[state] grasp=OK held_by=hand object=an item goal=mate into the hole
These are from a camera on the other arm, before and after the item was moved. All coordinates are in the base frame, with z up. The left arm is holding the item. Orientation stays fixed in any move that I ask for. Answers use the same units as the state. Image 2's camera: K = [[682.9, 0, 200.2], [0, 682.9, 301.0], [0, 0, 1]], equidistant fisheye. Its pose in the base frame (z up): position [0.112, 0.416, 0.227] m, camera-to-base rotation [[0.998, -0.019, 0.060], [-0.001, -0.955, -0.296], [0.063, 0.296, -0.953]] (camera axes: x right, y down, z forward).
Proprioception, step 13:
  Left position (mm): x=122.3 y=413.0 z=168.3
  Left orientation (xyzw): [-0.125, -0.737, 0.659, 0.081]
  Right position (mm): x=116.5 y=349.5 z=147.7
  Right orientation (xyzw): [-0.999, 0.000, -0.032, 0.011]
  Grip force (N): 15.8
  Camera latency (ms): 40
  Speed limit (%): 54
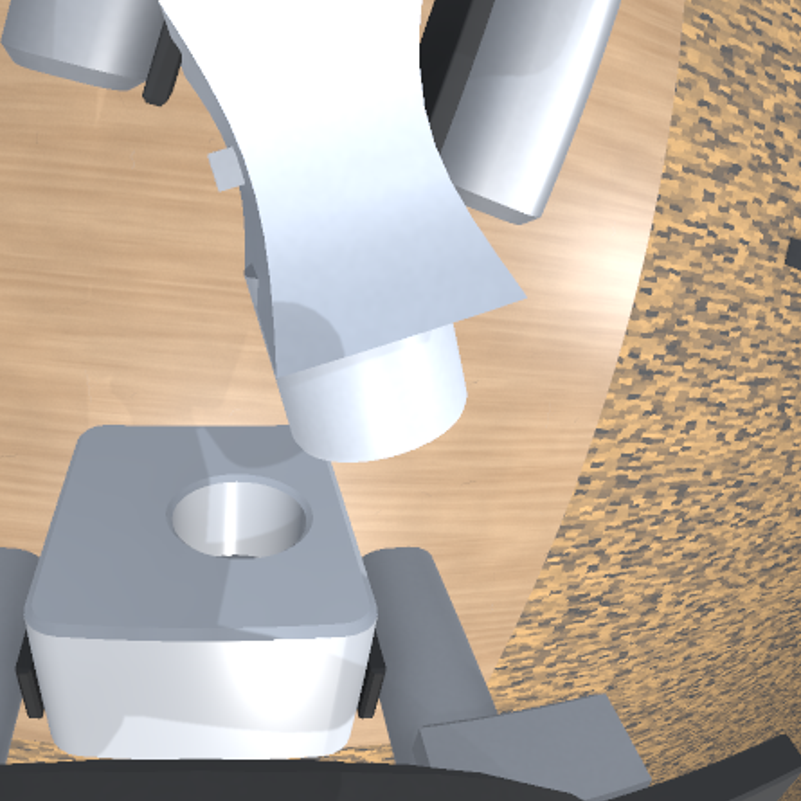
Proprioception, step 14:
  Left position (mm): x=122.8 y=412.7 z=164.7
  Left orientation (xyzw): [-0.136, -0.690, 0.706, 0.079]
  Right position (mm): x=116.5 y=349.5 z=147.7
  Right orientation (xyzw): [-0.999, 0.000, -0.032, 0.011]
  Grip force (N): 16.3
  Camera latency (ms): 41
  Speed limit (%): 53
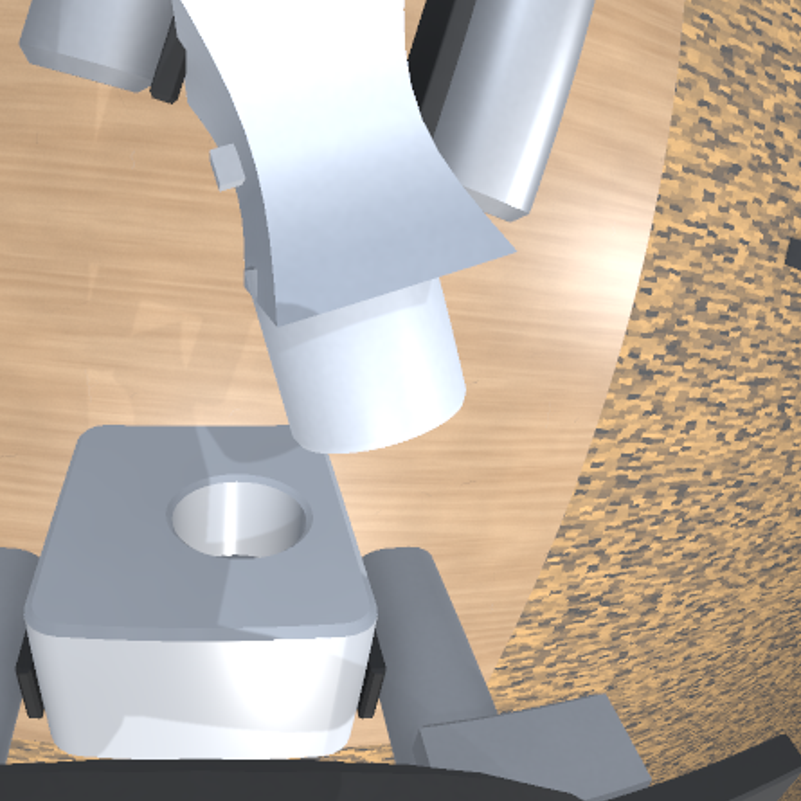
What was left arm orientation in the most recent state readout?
[-0.136, -0.690, 0.706, 0.079]
